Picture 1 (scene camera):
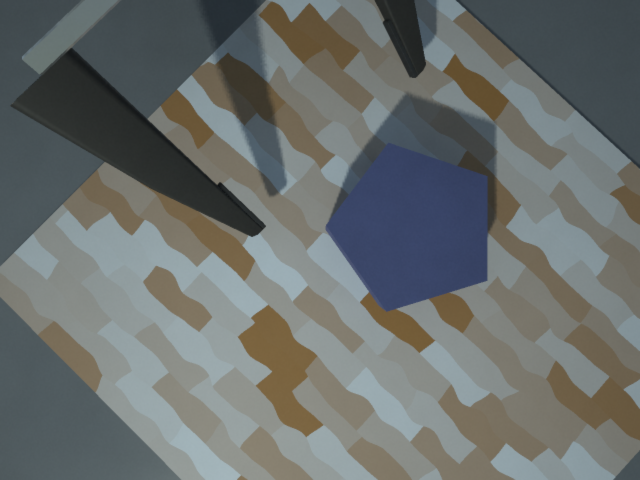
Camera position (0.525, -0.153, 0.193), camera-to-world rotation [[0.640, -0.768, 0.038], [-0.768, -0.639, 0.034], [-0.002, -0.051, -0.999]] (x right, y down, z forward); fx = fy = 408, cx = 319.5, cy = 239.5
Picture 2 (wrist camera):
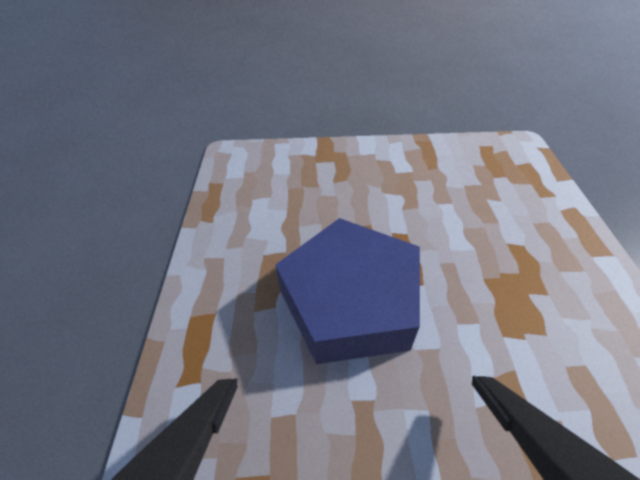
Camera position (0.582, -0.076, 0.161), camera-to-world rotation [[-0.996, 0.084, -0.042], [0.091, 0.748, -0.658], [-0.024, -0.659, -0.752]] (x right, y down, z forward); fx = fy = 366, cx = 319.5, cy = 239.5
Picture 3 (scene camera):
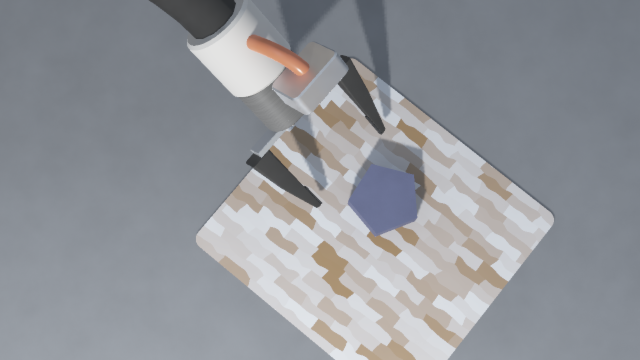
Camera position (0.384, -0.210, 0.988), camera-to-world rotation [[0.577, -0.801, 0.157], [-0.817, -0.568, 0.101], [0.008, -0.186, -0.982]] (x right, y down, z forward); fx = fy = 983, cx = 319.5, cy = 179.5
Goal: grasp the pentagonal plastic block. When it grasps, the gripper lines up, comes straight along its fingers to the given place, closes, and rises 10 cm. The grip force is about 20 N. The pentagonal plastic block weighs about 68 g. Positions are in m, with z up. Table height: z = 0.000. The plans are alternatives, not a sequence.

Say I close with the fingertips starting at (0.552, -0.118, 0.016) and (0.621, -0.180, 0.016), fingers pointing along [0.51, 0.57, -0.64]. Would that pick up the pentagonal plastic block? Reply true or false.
false

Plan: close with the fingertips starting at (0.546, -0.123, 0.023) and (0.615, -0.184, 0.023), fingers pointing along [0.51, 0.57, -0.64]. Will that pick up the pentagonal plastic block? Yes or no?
No

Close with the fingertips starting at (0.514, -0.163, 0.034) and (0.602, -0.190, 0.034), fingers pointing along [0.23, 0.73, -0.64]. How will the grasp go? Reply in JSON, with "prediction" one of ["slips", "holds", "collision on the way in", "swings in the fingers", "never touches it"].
{"prediction": "never touches it"}

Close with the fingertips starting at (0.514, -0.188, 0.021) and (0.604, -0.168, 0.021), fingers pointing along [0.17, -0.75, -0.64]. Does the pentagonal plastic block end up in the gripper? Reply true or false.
true

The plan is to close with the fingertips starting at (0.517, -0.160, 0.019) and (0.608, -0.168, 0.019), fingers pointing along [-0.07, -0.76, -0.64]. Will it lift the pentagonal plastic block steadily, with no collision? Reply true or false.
true

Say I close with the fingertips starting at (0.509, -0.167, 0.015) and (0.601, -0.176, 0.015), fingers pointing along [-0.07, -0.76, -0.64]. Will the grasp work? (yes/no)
yes

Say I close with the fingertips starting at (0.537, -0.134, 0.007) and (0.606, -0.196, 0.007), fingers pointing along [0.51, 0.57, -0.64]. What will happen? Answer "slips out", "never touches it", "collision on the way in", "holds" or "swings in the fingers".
holds

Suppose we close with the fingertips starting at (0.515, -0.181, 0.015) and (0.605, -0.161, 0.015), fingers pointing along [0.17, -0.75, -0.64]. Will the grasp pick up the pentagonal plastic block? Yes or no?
Yes

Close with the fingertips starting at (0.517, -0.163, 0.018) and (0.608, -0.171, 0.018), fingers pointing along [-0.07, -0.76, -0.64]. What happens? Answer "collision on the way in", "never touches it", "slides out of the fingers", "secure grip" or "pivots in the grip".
secure grip
